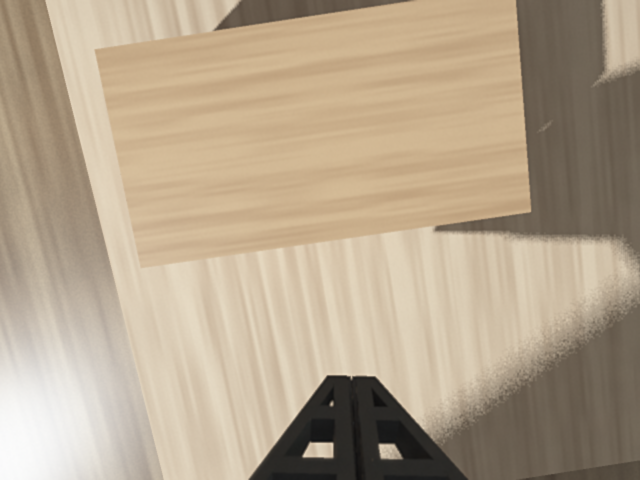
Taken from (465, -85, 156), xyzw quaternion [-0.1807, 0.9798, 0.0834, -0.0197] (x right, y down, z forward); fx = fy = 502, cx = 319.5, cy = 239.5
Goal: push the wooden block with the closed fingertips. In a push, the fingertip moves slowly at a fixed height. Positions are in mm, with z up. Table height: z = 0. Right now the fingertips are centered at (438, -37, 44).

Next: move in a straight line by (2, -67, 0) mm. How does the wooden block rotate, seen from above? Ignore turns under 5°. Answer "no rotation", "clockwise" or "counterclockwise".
counterclockwise
